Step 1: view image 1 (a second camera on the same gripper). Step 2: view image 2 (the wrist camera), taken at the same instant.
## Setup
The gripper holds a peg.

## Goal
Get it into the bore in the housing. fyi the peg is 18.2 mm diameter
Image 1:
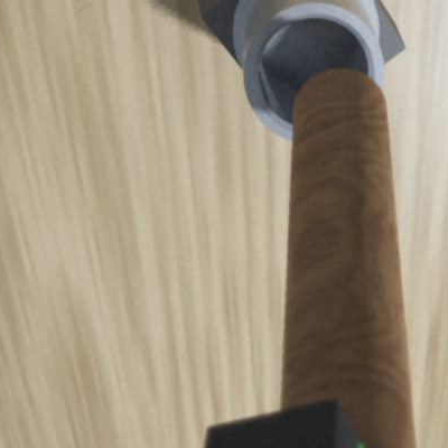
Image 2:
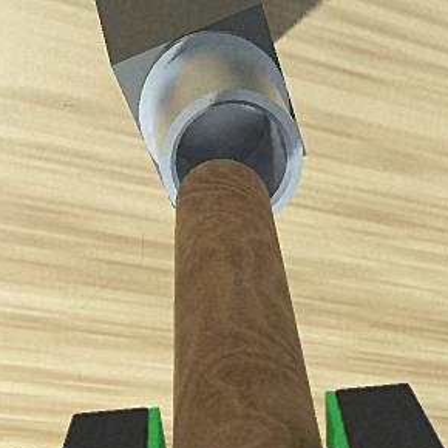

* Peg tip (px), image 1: (340, 112)
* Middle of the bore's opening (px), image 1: (314, 77)
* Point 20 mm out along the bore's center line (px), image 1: (322, 120)
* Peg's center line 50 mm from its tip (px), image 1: (343, 291)
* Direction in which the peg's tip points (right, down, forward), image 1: [0.00, -0.78, 0.63]
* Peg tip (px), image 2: (223, 208)
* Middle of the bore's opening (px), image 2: (232, 164)
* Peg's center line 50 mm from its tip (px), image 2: (235, 331)
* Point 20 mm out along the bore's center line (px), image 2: (250, 213)
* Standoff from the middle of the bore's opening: 0.011 m
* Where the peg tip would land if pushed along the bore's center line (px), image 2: (214, 182)
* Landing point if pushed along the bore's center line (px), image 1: (335, 89)
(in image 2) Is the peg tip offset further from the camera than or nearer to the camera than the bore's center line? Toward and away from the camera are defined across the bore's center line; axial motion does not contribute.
Further
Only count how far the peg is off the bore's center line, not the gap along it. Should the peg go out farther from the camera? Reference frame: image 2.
No
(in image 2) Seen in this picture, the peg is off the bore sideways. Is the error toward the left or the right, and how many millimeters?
Toward the left, 4 mm
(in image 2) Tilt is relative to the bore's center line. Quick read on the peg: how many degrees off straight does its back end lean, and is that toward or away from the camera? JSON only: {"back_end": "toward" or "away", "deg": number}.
{"back_end": "toward", "deg": 8}
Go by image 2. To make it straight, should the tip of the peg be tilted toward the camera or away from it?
The tip should be tilted 8° toward the camera.
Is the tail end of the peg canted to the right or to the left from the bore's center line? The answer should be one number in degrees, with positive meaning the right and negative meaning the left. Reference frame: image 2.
-4
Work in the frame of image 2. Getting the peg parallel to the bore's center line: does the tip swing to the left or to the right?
Left
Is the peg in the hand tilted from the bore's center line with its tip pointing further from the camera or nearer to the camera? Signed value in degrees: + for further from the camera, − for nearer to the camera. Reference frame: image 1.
-7
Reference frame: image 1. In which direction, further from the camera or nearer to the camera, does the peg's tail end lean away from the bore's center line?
Further
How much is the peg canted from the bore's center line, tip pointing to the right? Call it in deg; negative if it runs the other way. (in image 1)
6
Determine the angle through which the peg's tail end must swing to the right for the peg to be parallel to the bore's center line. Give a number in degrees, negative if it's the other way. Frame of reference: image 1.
6
